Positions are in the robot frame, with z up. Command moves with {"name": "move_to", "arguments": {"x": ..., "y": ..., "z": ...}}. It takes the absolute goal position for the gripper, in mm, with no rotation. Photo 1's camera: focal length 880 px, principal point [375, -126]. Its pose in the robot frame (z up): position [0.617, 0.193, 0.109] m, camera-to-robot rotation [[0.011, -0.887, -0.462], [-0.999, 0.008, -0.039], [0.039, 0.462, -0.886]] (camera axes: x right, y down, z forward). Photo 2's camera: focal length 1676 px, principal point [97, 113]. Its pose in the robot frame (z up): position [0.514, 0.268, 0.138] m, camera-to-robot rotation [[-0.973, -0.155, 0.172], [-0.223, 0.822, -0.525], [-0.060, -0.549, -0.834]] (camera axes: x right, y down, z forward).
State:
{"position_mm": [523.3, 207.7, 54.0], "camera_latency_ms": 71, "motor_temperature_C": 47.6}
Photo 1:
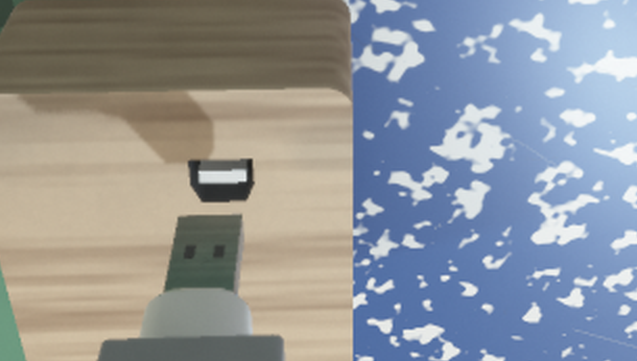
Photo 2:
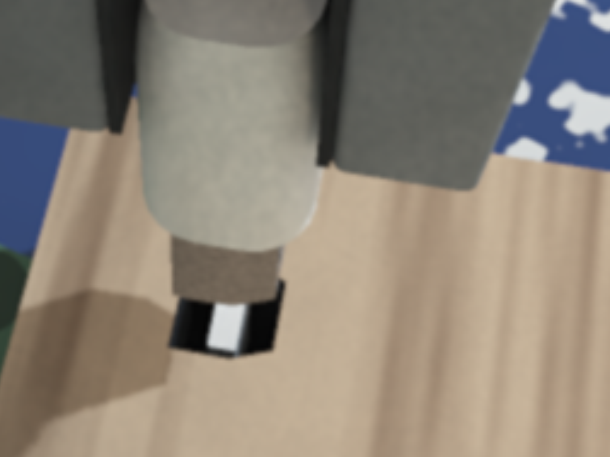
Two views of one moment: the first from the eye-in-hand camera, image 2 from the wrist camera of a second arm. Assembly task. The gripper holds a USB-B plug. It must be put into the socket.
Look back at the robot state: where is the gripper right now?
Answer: [523.3, 207.7, 54.0]
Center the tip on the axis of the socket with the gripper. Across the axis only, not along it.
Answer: {"name": "move_to", "arguments": {"x": 523.5, "y": 207.5, "z": 54.0}}
